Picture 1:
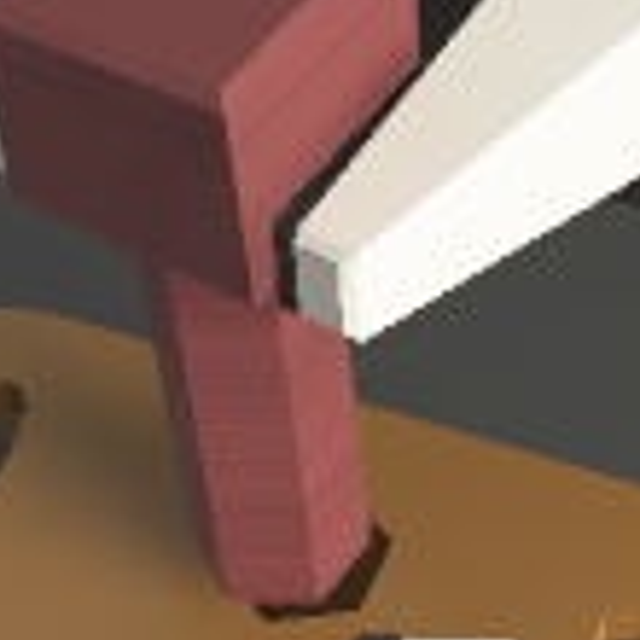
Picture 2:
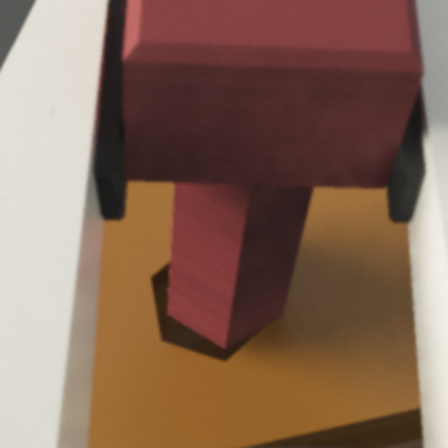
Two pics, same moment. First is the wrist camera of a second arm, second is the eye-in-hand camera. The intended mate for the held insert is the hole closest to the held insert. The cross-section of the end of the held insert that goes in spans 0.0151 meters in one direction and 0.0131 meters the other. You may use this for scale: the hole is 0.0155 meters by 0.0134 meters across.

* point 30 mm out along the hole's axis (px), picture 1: (284, 316)
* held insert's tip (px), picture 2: (225, 283)
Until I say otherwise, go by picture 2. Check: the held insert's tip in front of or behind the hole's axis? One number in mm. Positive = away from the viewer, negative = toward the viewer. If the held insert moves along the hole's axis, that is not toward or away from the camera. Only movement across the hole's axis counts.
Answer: 0.9
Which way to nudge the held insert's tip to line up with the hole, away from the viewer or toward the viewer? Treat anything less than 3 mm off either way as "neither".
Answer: neither
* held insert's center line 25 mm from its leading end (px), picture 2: (240, 180)
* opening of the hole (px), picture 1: (303, 552)
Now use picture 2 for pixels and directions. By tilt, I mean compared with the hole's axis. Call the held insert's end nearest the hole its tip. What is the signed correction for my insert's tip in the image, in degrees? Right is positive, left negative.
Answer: 3°
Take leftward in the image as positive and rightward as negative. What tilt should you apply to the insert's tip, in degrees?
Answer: -3°
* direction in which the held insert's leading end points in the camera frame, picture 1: [0.17, 0.60, 0.78]
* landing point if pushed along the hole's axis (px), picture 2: (225, 289)
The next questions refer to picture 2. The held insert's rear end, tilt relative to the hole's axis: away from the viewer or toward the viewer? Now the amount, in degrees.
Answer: 0 deg
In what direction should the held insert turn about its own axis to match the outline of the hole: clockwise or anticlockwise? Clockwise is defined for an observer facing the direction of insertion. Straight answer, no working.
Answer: anticlockwise
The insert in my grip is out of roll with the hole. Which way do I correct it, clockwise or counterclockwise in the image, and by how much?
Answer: Counterclockwise, by 12°.
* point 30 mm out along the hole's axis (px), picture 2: (212, 174)
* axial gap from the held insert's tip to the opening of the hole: 1.8 mm
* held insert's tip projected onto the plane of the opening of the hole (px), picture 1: (282, 552)
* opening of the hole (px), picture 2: (212, 297)
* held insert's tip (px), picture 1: (281, 539)
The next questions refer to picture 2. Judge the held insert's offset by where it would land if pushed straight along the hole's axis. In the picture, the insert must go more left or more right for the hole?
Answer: More left
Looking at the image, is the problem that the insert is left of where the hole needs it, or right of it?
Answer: It's right of it.
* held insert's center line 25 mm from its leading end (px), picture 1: (249, 339)
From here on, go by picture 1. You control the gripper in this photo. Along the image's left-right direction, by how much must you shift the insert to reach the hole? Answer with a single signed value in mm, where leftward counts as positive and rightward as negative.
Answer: -1.7 mm
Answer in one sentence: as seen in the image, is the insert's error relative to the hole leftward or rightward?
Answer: Its error is leftward.
